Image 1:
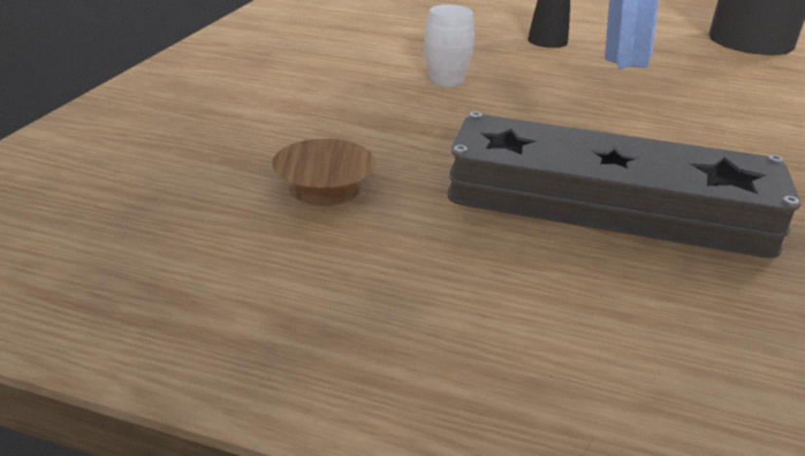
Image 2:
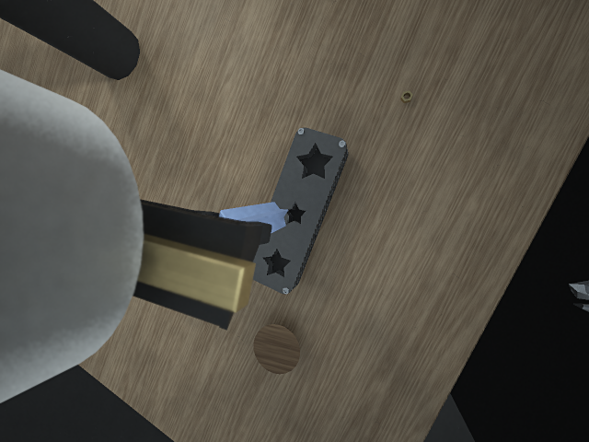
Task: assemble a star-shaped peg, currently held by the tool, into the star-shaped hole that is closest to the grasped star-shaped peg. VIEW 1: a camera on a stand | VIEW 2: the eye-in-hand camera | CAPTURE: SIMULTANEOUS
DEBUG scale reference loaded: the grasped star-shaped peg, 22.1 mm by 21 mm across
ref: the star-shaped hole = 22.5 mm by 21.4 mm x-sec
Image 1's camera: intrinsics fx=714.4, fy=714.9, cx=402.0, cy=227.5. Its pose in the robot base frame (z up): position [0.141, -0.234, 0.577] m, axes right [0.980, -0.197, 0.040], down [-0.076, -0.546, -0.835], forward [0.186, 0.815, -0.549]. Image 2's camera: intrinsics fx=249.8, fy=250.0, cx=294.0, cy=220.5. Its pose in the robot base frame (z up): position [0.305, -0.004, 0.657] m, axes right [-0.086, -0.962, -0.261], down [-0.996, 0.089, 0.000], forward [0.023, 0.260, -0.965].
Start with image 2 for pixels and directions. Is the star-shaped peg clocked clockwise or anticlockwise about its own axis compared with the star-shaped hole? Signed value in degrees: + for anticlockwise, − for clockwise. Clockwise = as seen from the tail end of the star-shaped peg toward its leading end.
10

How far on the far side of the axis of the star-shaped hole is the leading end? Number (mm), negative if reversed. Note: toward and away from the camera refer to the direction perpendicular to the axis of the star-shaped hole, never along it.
1.9

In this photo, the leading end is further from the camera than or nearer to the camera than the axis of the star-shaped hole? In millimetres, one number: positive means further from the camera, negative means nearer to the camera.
1.9

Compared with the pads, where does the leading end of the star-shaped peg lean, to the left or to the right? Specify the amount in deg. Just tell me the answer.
Left, 1 degree

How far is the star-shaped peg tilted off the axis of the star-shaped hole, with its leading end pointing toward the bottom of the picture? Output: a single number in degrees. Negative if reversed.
-7

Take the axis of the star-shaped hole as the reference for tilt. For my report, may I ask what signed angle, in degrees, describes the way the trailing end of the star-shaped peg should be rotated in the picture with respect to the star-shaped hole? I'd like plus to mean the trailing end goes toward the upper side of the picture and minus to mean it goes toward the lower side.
+7°
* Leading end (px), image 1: [629, 62]
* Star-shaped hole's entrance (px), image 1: [614, 157]
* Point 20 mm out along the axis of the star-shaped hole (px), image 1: [622, 121]
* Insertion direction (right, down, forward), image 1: [-0.04, 0.83, 0.55]
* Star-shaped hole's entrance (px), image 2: [294, 214]
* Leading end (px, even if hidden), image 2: [276, 215]
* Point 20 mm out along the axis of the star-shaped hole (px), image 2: [289, 213]
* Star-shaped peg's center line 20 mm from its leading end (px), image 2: [268, 218]
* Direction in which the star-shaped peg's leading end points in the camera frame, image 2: [0.26, -0.13, 0.96]
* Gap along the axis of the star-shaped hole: 49.8 mm
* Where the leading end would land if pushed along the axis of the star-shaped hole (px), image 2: [292, 216]
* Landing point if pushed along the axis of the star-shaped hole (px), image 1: [608, 155]

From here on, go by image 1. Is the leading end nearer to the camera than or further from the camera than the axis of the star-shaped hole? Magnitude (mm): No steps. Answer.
Further, 0.9 mm
